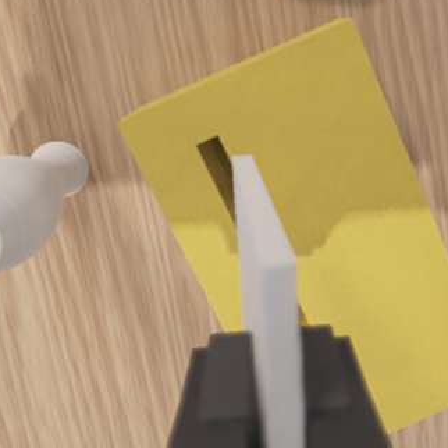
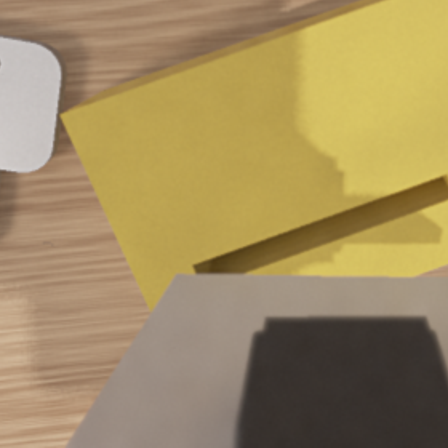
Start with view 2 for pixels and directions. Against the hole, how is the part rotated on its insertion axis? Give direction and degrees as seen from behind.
Clockwise 21.3°
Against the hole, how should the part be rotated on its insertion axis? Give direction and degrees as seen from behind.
Anticlockwise 21.3°
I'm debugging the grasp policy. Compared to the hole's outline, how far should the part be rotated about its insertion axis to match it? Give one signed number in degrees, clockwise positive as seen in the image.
-21.3°
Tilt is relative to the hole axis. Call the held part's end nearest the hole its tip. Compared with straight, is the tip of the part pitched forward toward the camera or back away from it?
The tip is pitched back away from the camera.
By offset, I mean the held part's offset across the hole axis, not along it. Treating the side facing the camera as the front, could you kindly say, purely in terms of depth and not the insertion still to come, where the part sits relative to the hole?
Behind it
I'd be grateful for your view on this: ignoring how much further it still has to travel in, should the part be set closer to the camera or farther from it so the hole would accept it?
closer
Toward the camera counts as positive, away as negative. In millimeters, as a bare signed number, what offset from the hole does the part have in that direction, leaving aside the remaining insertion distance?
-1.7
